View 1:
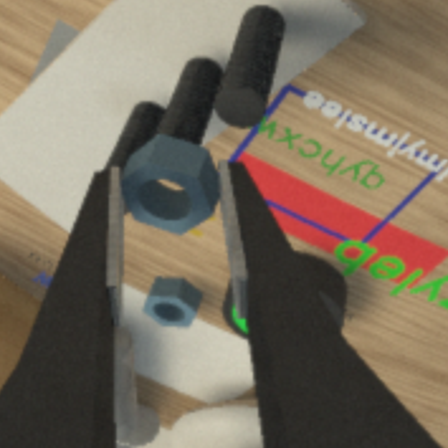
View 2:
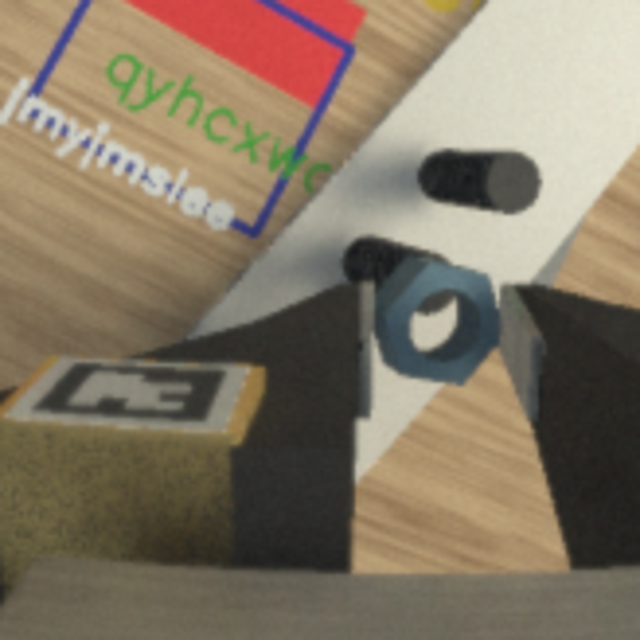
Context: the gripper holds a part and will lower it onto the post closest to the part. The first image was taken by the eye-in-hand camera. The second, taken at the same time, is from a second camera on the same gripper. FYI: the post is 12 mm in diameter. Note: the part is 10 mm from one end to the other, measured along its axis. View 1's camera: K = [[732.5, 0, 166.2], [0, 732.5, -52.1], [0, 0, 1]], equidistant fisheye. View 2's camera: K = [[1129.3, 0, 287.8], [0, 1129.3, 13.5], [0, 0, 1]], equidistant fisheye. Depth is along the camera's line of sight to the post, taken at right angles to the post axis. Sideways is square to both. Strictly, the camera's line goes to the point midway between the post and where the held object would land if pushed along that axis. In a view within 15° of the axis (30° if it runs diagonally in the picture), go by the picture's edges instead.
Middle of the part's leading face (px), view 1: (177, 170)
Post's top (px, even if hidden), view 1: (170, 159)
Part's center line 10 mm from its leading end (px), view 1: (164, 199)
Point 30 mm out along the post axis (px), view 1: (134, 252)
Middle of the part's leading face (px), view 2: (424, 314)
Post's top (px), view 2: (429, 284)
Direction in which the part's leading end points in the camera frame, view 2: [-0.25, 0.08, 0.97]
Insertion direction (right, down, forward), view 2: [-0.23, 0.10, 0.97]
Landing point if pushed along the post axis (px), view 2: (409, 308)
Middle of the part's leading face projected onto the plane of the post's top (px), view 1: (185, 148)

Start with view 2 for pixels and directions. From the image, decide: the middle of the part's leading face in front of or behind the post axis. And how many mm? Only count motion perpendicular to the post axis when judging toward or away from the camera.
In front, 2 mm

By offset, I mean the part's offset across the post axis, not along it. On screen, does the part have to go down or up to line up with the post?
Up

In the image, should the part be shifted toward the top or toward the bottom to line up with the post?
Toward the top

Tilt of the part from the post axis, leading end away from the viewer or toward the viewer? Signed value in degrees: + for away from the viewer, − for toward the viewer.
-1

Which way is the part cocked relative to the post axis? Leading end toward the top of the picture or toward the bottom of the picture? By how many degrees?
Up, 1 degree

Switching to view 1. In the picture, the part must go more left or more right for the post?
More left
